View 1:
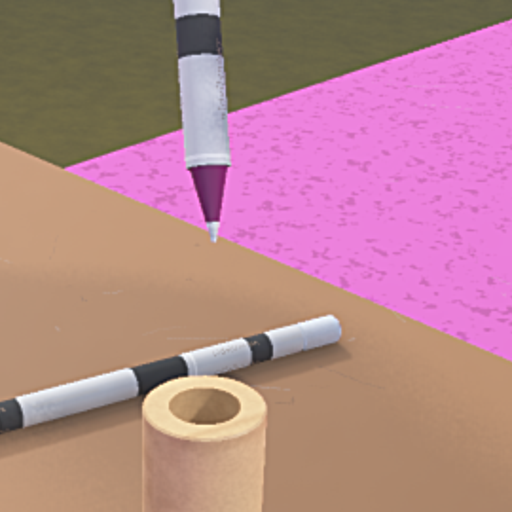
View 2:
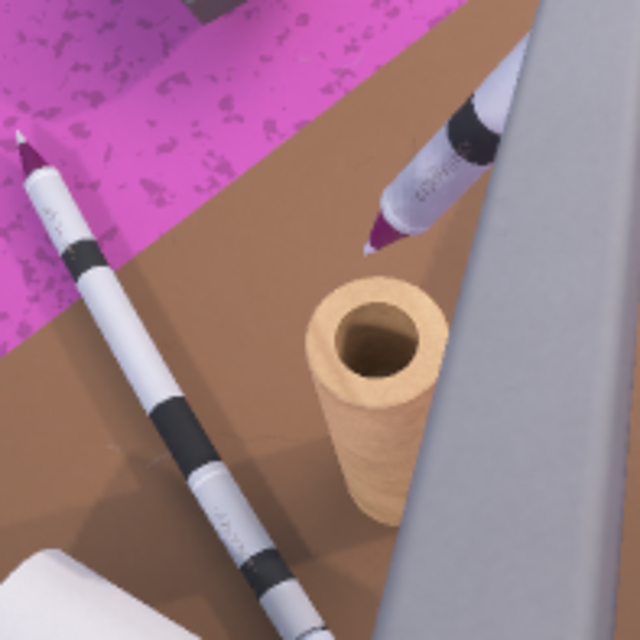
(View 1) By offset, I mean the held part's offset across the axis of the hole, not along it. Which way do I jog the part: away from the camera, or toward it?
toward

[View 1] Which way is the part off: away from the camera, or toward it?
away

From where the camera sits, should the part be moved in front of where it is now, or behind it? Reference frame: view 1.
in front

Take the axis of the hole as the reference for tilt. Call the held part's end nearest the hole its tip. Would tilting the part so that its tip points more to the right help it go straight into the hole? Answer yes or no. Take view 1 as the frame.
no

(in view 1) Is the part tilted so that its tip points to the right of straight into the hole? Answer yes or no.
yes

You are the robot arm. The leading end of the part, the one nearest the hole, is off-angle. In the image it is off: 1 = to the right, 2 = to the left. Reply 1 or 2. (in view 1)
1

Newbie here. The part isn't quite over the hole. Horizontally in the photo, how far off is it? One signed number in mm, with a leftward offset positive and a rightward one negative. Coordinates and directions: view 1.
-0.7 mm

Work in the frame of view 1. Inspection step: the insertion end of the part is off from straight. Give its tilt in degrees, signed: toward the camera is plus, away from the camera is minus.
30°
